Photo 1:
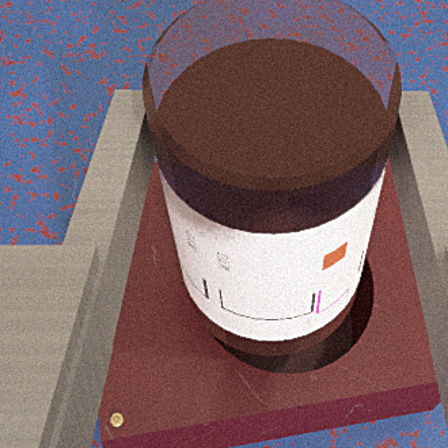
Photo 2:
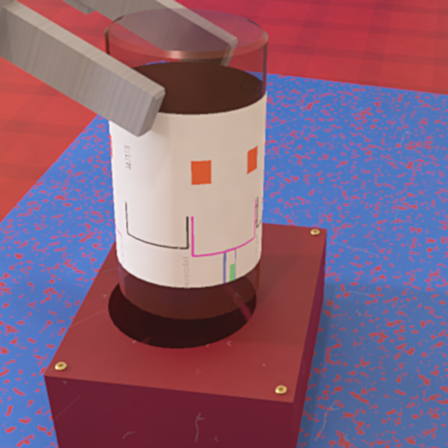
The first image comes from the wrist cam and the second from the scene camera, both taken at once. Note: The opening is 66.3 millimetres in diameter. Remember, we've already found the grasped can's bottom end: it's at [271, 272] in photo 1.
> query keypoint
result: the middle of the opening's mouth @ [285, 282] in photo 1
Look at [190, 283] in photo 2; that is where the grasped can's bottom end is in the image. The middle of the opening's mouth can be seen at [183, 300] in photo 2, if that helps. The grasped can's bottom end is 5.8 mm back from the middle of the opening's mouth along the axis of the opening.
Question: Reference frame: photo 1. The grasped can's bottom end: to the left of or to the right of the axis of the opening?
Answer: left
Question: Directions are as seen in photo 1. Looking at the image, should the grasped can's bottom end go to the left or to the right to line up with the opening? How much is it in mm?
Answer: right, 5.8 mm
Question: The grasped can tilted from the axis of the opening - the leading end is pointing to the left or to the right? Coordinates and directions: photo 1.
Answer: right
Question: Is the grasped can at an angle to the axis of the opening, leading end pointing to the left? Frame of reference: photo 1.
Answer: no
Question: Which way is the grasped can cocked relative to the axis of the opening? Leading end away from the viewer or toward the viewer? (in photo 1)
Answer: away
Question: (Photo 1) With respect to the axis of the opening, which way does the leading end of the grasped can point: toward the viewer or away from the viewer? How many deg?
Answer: away, 2°
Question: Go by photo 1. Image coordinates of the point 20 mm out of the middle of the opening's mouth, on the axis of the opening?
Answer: [292, 259]
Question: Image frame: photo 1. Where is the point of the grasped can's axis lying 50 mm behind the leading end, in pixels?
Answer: [272, 204]
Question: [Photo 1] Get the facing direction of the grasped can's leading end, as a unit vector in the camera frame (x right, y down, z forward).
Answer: [-0.02, 0.58, 0.82]
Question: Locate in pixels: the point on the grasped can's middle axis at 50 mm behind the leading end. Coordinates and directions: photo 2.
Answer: [189, 182]
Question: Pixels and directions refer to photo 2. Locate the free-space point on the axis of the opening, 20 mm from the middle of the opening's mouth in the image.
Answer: [180, 264]
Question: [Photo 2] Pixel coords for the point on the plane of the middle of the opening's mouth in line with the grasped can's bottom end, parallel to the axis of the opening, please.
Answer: [191, 293]
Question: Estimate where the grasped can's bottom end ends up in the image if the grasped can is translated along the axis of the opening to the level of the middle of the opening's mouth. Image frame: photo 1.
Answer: [270, 278]
